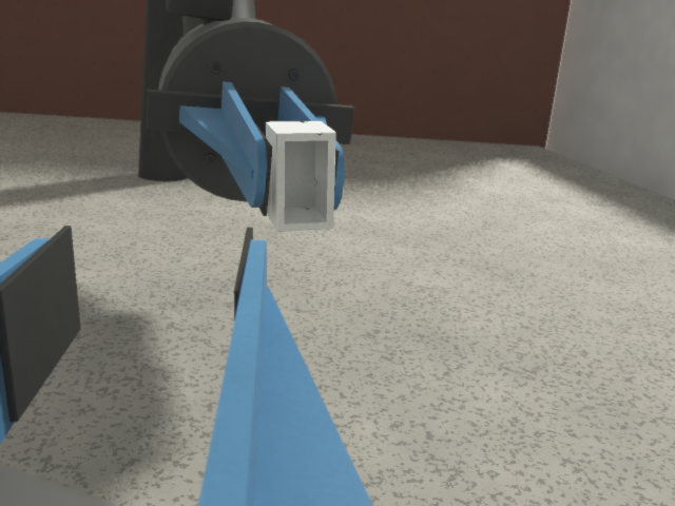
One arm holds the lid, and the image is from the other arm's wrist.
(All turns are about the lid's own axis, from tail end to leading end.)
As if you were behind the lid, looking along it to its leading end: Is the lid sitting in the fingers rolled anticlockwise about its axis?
no
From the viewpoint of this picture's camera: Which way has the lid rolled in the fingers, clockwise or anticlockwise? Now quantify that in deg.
anticlockwise, 5 degrees
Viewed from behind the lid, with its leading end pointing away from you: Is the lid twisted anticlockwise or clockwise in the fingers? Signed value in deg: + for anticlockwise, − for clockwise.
-5
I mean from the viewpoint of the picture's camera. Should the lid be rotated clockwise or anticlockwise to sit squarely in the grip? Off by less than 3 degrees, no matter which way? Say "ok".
clockwise
